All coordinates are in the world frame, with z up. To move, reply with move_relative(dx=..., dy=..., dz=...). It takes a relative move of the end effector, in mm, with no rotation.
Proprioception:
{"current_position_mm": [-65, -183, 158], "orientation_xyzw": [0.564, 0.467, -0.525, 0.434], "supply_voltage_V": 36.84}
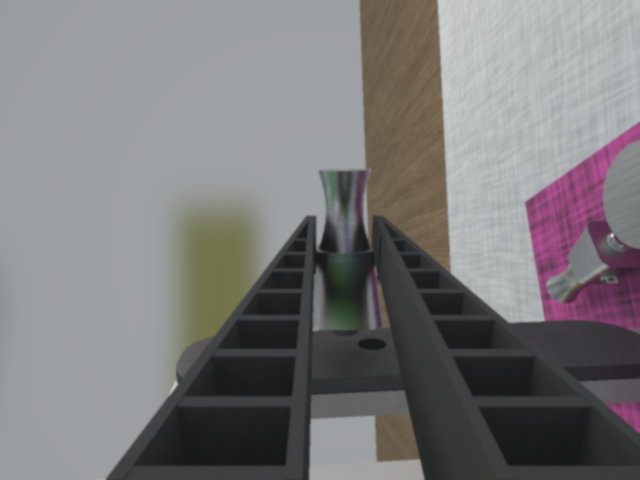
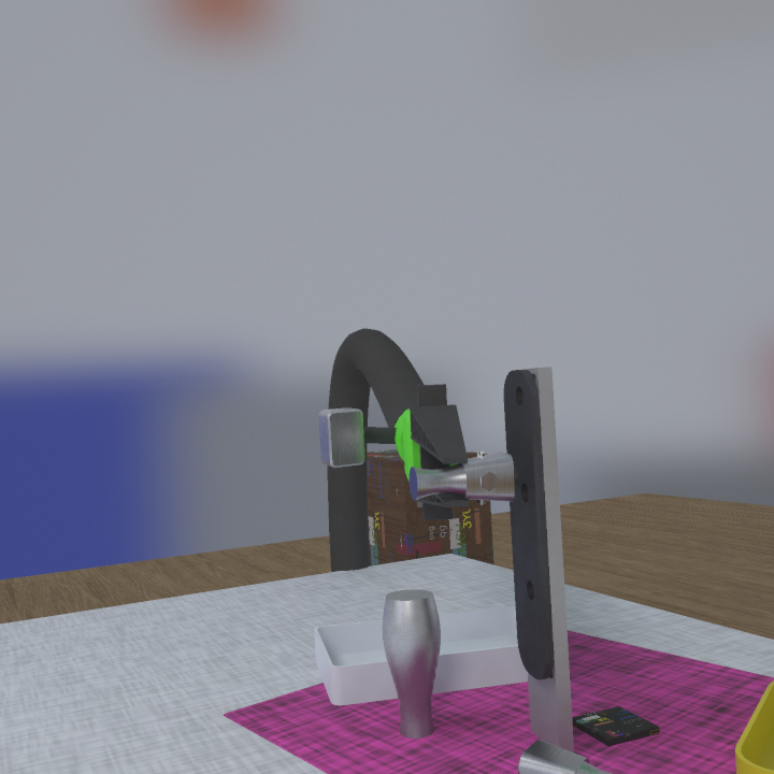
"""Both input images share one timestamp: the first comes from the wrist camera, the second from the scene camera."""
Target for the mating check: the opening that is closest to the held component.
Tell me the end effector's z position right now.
158 mm
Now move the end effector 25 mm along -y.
move_relative(dx=0, dy=-25, dz=0)
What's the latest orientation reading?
[0.564, 0.467, -0.525, 0.434]
